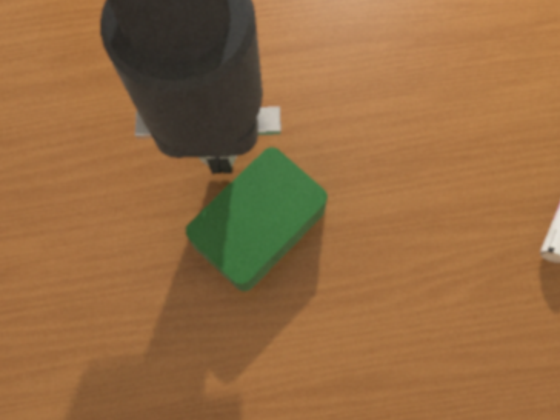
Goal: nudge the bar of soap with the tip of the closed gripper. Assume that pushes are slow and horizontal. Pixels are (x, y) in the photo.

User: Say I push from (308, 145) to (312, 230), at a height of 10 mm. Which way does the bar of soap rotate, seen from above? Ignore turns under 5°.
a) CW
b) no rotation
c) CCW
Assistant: a
